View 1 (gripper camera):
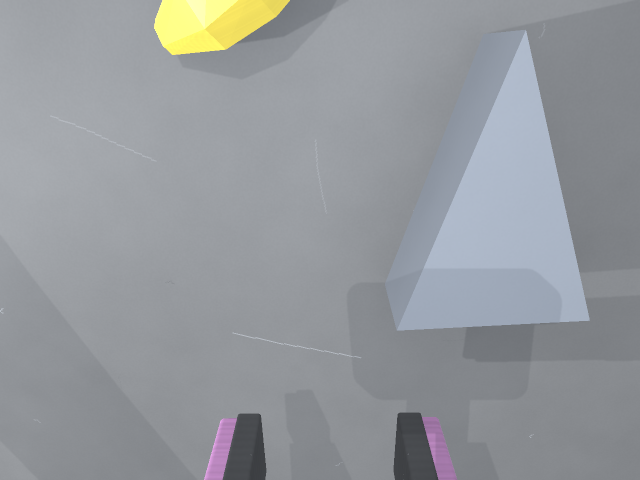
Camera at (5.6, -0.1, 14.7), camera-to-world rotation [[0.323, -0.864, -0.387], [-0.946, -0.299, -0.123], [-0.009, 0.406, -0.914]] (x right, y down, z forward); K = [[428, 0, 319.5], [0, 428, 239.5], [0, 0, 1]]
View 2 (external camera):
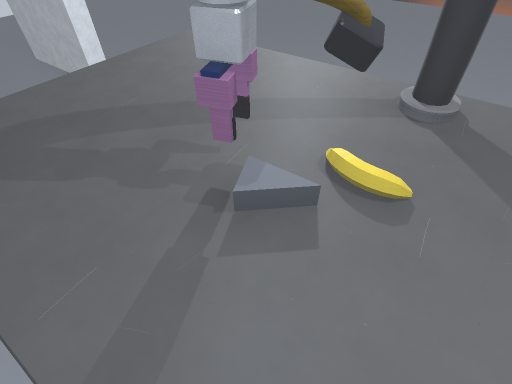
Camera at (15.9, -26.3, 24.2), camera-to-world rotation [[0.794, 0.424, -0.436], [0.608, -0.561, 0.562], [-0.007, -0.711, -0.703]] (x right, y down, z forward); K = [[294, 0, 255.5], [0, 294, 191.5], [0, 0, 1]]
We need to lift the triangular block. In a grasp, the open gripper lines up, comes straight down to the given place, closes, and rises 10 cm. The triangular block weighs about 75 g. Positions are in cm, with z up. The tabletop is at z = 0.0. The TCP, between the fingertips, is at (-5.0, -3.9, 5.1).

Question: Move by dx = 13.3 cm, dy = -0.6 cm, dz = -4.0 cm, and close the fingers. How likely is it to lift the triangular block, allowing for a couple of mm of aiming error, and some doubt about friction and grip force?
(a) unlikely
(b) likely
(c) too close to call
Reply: b
